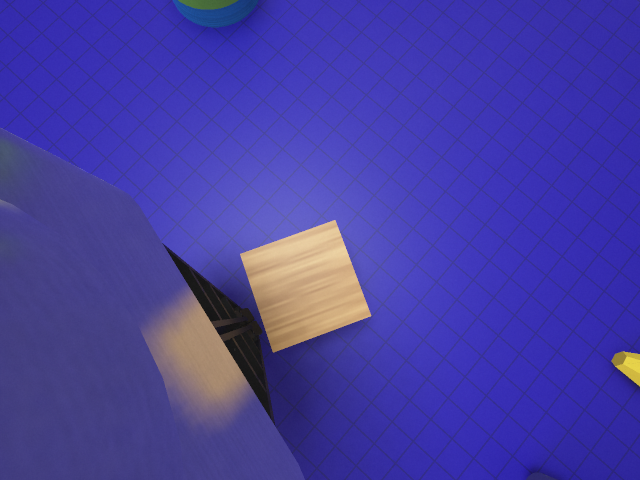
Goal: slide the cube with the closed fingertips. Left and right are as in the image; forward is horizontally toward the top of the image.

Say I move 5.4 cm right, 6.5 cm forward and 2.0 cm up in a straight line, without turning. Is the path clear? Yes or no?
No
